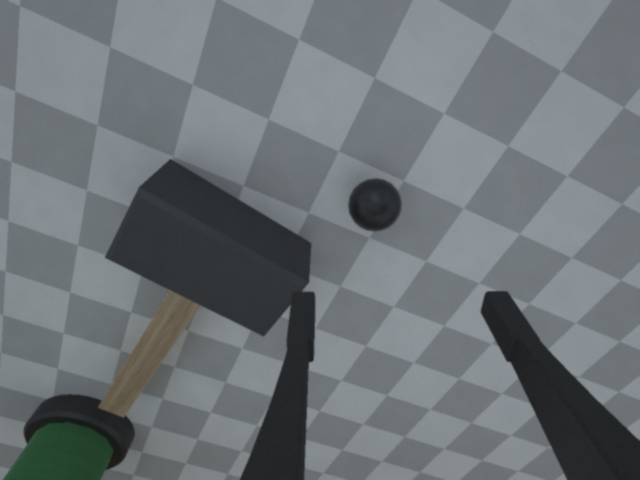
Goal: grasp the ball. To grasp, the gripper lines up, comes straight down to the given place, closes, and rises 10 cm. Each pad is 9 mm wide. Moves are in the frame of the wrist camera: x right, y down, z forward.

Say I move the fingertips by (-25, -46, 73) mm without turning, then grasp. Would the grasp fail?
Yes.
